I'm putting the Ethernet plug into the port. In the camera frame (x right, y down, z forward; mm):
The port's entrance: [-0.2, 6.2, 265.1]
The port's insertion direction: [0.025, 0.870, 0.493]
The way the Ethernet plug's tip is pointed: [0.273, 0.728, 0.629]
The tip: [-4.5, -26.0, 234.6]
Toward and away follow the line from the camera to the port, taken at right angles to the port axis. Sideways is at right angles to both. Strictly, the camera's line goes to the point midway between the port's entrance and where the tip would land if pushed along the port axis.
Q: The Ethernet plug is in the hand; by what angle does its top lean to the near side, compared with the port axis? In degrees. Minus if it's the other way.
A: 10.9
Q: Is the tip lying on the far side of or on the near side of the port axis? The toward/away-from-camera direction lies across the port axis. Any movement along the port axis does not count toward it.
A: Near side
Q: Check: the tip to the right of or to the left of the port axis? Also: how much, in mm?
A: Left, 3 mm
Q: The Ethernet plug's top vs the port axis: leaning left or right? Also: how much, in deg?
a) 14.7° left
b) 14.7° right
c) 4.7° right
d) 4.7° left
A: a
